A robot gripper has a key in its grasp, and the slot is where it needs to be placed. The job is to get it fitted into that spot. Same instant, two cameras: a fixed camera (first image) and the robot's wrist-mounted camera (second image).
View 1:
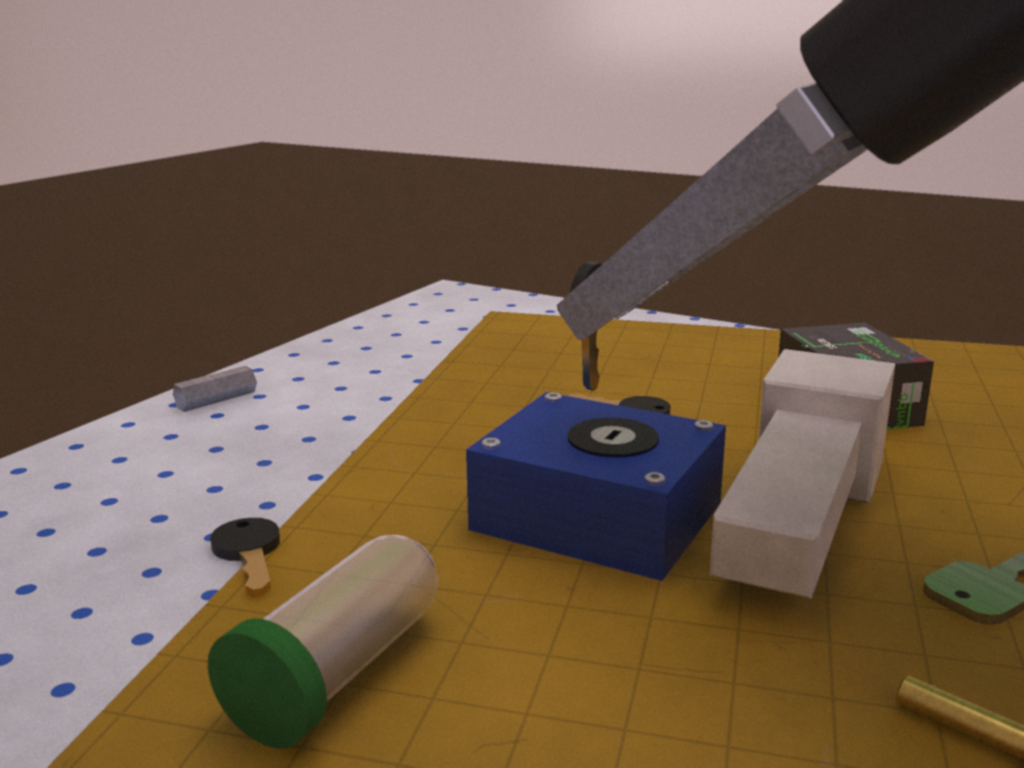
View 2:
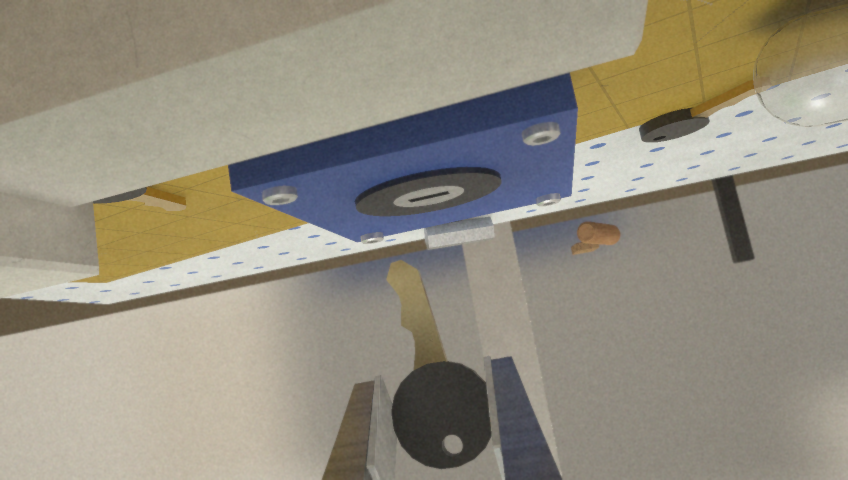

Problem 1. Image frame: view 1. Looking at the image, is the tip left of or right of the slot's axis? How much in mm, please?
6.8 mm left
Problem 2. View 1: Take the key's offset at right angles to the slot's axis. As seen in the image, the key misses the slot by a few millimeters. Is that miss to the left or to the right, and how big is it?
To the left, 6.8 mm
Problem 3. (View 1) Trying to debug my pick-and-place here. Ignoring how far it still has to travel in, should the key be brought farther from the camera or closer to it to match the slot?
Closer
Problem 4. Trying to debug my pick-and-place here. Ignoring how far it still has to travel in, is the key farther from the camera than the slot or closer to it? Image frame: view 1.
Farther
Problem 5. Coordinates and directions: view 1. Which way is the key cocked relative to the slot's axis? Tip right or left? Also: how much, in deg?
2 degrees right
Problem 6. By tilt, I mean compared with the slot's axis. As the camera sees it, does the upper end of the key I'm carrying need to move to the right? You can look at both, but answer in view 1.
Yes
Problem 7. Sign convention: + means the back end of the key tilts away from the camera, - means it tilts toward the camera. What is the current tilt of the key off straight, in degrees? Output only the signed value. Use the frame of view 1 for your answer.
-7
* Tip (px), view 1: (592, 388)
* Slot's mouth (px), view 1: (613, 435)
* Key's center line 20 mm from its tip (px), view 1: (590, 331)
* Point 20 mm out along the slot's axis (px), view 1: (614, 373)
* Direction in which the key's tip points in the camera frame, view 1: [0.06, 0.88, 0.47]
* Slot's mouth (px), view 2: (428, 196)
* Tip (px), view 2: (397, 262)
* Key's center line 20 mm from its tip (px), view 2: (426, 356)
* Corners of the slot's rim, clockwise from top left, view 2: (407, 199), (447, 190), (450, 193), (410, 202)
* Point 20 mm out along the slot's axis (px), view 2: (448, 301)
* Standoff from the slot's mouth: 9.2 mm
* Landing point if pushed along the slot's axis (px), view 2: (389, 219)
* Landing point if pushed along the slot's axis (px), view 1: (591, 415)
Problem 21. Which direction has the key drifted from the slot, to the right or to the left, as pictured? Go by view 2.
It has drifted to the left.
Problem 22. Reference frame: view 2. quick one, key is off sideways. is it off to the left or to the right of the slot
to the left
